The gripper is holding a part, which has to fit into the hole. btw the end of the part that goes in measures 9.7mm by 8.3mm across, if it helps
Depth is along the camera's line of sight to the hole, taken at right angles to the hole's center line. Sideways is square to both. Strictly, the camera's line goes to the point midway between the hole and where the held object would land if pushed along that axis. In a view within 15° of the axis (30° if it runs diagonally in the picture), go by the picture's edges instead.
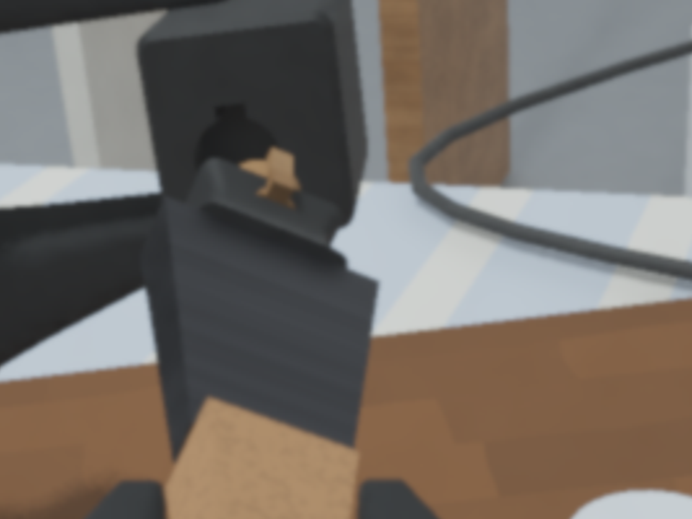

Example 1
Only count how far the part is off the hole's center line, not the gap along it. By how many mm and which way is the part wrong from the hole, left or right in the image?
4 mm right

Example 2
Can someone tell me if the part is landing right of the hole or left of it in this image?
It's landing right of it.

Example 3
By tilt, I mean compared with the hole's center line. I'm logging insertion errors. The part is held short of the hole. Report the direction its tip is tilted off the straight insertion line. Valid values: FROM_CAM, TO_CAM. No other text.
TO_CAM

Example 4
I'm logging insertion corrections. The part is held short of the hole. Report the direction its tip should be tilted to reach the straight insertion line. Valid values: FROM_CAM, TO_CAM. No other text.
FROM_CAM

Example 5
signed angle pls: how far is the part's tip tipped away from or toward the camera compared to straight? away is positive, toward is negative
-3.5°

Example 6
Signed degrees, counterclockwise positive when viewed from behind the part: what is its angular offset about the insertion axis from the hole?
-31.6

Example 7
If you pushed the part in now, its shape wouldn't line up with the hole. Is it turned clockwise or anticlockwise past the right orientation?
It's turned clockwise past it.

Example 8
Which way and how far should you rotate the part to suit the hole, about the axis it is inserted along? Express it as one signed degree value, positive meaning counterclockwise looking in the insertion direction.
+31.6°

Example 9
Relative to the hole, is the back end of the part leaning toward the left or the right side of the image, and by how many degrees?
Toward the right side, 9.2 degrees

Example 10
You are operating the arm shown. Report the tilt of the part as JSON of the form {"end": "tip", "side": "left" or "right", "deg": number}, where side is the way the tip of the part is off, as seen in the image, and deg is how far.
{"end": "tip", "side": "left", "deg": 9.2}
